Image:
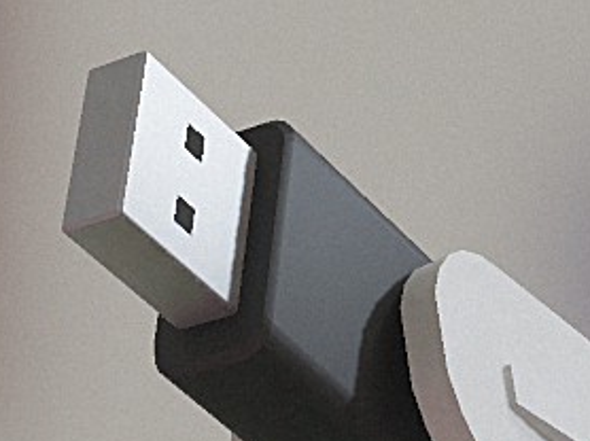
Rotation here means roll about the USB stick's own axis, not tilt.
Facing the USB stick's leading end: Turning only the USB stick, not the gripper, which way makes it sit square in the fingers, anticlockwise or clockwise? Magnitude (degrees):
Anticlockwise, 10 deg
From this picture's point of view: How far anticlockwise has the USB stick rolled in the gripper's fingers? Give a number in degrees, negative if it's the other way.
-10
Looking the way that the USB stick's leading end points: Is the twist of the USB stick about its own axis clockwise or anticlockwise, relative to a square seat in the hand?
Anticlockwise
